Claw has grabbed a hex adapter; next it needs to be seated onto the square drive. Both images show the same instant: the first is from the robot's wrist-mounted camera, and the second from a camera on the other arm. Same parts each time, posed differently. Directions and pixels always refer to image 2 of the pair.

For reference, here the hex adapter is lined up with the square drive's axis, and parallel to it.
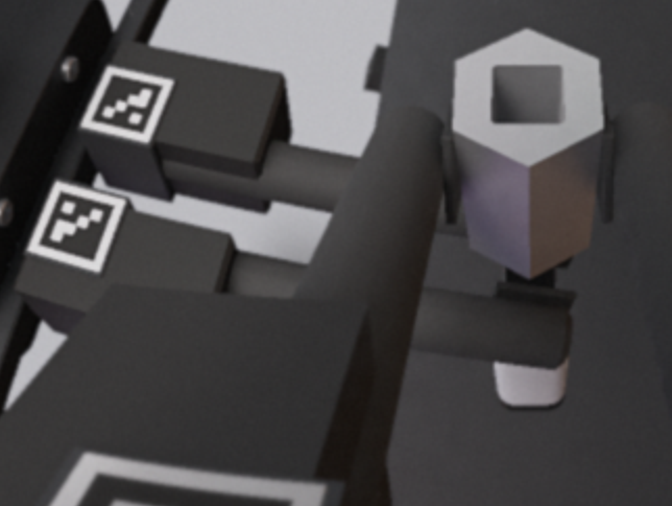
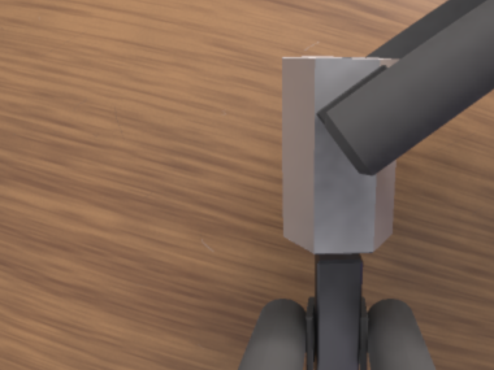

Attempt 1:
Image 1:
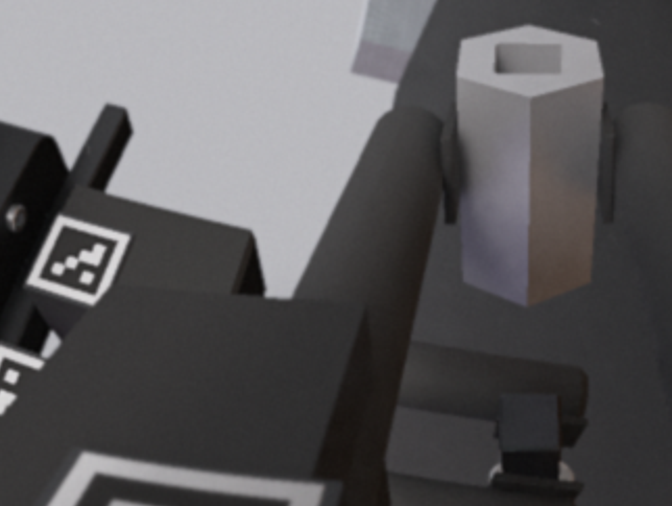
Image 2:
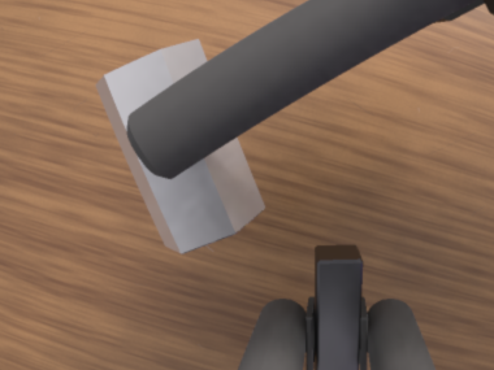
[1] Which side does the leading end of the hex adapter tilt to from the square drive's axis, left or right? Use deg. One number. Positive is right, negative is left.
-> 20
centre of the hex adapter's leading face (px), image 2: [214, 228]
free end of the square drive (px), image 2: [338, 252]
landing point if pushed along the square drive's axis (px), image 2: [216, 255]
